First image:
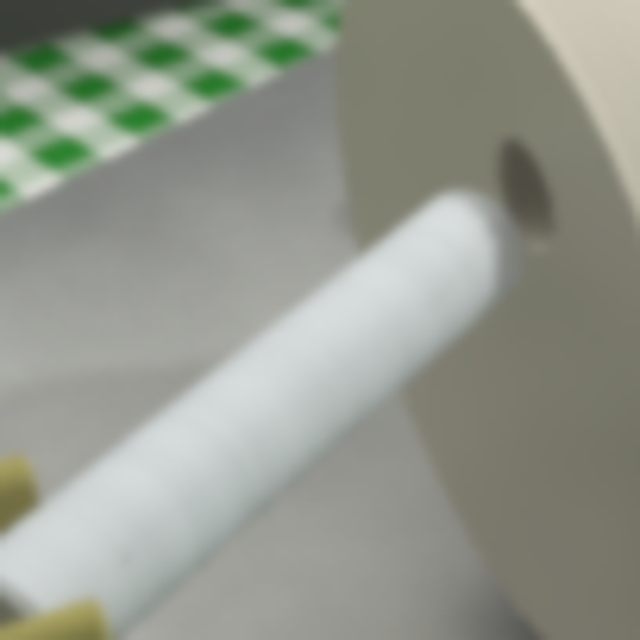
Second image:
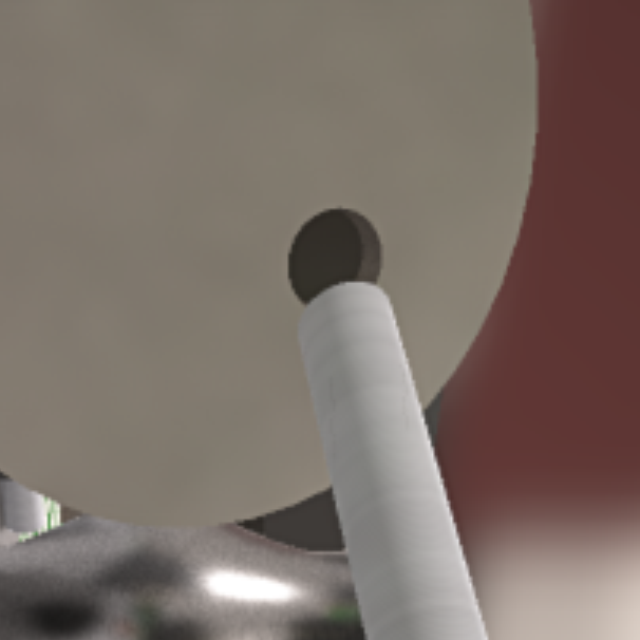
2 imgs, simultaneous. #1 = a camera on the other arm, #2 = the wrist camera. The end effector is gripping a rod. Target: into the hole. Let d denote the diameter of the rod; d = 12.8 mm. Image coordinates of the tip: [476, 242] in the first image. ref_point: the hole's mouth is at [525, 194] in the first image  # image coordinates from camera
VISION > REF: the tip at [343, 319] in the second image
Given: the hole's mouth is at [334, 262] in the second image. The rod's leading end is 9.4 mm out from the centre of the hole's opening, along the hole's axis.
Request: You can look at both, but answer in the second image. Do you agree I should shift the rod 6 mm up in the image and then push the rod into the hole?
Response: Not yet. Tilt the rod's tail end 7 degrees left and 34 degrees up in the image, pivoting on its tip. Then make that move, and guide it straight in.

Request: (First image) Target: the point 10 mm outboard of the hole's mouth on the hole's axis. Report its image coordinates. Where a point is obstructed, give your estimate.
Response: [445, 220]

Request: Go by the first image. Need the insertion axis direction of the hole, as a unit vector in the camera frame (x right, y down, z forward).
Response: [0.91, -0.29, 0.30]

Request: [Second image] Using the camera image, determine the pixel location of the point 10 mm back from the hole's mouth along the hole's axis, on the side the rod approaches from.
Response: [345, 267]

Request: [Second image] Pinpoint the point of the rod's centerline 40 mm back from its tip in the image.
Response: [404, 556]

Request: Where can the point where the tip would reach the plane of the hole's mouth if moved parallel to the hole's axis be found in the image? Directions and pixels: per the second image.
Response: [333, 312]

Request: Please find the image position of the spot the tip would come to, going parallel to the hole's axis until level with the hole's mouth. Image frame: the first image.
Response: [552, 217]

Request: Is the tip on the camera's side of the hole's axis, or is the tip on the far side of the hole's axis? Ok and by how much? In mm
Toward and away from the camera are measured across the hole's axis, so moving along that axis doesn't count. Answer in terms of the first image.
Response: Camera's side, 5 mm

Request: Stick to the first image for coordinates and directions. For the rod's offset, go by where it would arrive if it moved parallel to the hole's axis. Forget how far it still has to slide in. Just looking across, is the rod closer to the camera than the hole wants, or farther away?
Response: closer
